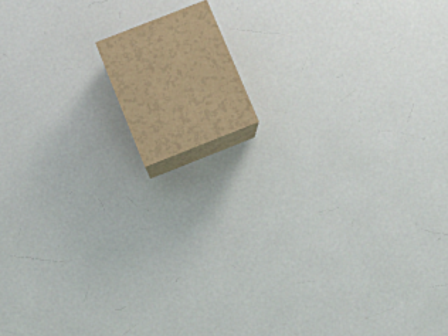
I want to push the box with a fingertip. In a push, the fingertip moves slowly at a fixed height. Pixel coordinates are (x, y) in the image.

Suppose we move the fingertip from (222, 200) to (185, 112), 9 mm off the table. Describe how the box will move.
It slides along with almost no turn.
